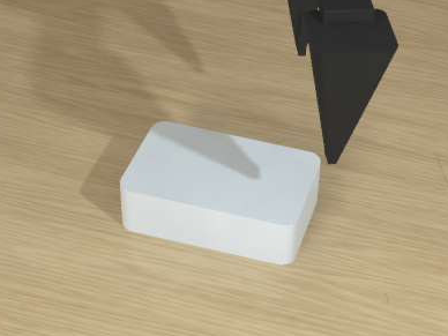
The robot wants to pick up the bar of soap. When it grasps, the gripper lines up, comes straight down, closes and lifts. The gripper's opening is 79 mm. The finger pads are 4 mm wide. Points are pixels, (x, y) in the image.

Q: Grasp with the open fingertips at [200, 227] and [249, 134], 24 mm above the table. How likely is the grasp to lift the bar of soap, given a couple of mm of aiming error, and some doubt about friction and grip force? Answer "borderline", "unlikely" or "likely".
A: likely
